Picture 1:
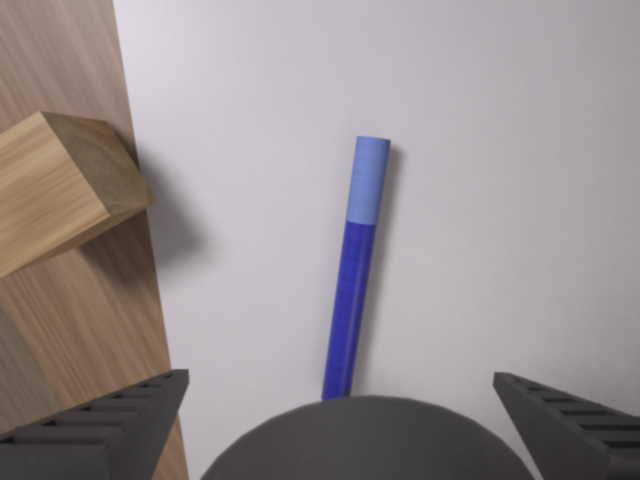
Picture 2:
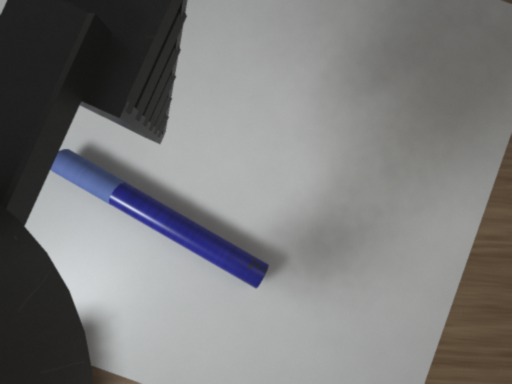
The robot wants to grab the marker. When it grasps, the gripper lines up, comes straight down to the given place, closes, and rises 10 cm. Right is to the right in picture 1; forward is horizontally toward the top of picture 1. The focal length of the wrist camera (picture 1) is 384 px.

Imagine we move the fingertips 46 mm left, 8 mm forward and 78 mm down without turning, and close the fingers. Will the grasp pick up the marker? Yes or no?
No

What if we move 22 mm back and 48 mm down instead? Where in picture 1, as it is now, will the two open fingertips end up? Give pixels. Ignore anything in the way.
[226, 358] and [441, 361]
